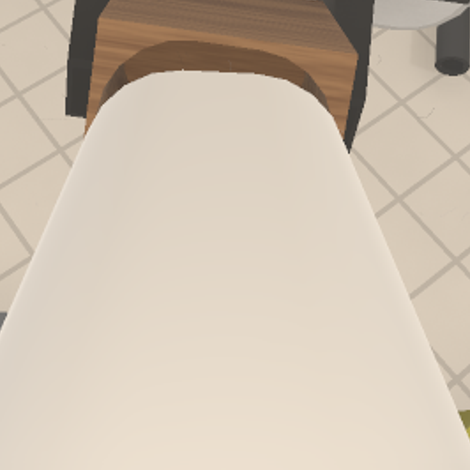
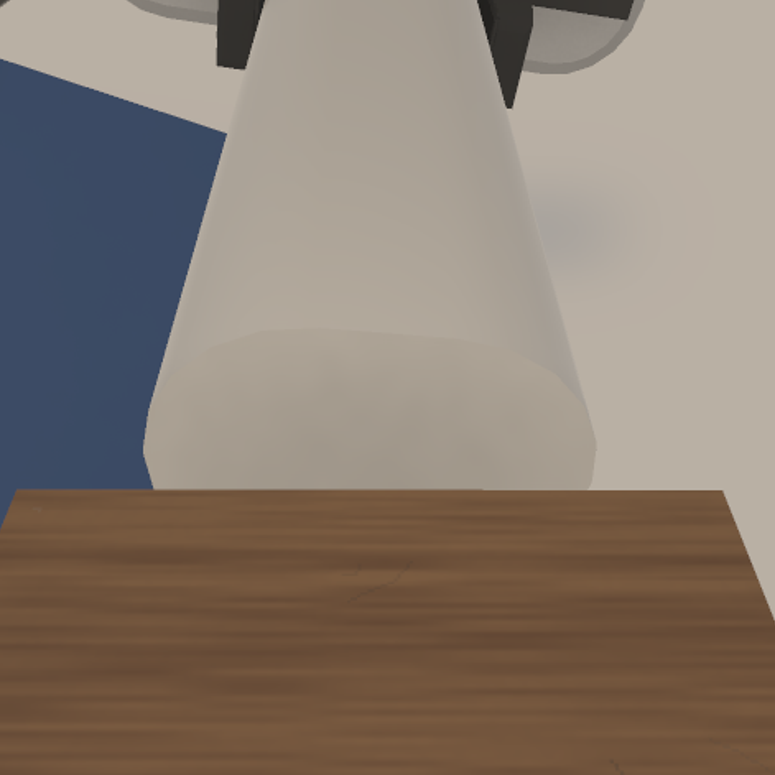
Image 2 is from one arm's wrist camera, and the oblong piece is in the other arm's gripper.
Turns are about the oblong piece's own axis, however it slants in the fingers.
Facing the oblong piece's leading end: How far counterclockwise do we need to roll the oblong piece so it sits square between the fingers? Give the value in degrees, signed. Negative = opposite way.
-3
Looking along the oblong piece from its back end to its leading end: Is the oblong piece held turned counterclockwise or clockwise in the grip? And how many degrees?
clockwise, 3°
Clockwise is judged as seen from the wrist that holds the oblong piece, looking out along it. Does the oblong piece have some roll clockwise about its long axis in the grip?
yes
